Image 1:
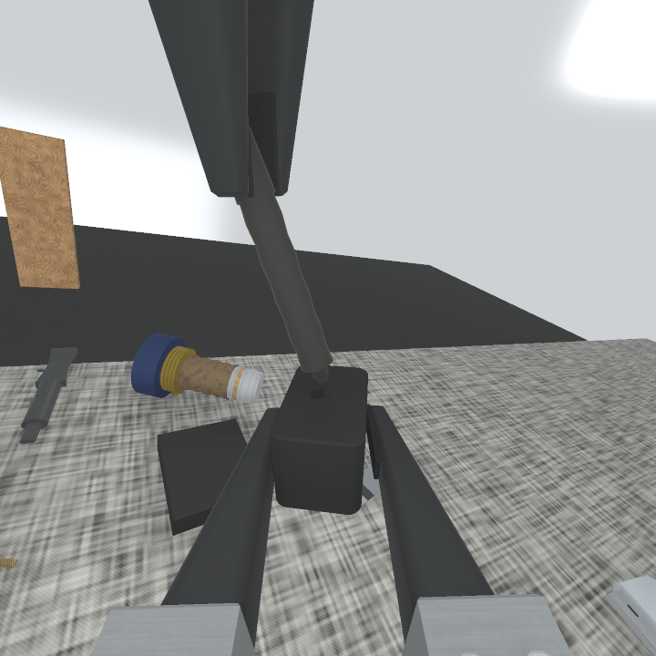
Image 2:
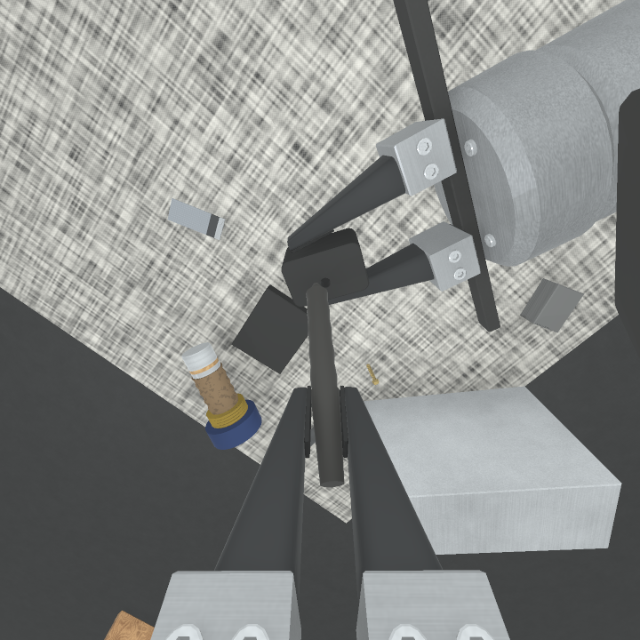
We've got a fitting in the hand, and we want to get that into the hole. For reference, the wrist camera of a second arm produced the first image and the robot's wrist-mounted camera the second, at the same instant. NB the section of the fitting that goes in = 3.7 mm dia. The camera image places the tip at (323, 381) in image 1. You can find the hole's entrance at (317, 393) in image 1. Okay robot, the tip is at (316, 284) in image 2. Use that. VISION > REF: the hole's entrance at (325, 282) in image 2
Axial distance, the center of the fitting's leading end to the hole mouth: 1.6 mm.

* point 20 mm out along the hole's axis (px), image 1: (316, 314)
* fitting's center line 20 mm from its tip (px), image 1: (295, 304)
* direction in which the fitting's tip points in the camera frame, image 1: [0.31, 0.90, 0.31]
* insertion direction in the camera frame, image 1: [-0.01, 0.92, 0.39]
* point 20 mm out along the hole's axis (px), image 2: (326, 309)
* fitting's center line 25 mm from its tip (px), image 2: (320, 339)
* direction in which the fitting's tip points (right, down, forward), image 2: [-0.06, -0.76, 0.64]
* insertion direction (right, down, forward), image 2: [0.01, -0.53, 0.85]
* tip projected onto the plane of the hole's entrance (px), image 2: (316, 282)
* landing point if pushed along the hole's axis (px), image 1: (323, 386)
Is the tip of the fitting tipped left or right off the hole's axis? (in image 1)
right
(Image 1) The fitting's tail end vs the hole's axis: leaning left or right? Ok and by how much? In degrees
left, 18 deg
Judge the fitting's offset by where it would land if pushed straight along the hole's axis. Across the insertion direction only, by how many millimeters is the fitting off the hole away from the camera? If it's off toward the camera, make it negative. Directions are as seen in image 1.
+3.1 mm
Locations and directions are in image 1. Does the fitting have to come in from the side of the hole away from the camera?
Yes
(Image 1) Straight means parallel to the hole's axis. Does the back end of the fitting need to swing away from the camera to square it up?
No
